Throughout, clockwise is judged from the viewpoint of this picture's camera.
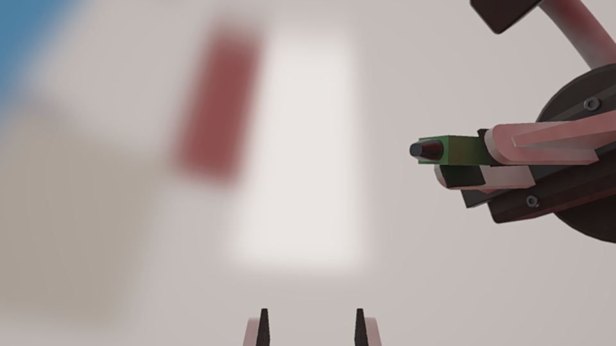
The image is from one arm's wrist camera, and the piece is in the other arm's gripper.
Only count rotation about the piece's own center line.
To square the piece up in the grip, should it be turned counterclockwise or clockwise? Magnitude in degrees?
23 deg counterclockwise
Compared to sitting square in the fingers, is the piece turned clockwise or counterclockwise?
Clockwise
